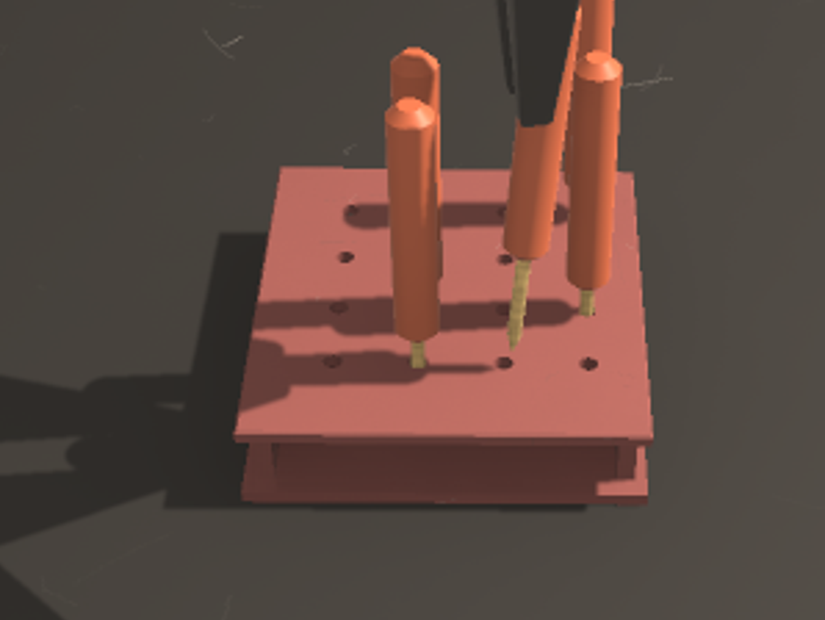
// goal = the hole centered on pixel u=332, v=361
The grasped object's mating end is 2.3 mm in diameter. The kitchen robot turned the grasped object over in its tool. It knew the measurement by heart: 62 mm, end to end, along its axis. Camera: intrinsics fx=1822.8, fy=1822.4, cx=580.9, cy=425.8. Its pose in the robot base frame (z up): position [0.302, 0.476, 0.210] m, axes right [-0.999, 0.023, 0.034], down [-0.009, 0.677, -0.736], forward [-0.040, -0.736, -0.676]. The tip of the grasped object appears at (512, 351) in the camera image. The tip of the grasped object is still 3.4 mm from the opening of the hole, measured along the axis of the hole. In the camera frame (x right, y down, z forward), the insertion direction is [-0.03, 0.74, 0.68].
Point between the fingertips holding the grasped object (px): (528, 106)
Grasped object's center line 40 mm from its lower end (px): (539, 135)
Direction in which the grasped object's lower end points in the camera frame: [-0.13, 0.78, 0.61]
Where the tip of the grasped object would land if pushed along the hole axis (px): (511, 367)
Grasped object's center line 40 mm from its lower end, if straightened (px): (514, 144)
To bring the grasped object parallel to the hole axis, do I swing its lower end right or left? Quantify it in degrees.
Right, 6°
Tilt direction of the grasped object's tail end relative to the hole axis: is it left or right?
Right
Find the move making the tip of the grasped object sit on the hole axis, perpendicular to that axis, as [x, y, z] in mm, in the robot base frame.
[29.3, -1.1, 0.0]
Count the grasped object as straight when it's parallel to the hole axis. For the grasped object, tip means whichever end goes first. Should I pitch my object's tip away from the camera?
Yes.
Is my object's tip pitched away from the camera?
No.
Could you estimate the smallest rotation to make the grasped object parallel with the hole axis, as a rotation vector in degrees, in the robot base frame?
[-4, 5, 0]
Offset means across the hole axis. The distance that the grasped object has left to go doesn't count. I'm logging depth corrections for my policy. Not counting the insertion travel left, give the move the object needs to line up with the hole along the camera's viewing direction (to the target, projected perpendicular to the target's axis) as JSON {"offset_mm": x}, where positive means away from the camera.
{"offset_mm": 2.9}
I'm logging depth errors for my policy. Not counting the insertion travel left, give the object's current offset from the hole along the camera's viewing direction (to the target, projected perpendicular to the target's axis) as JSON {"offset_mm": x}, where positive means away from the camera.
{"offset_mm": -2.9}
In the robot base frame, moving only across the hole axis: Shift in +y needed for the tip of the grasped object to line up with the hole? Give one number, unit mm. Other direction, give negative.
-1.1
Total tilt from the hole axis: 7°
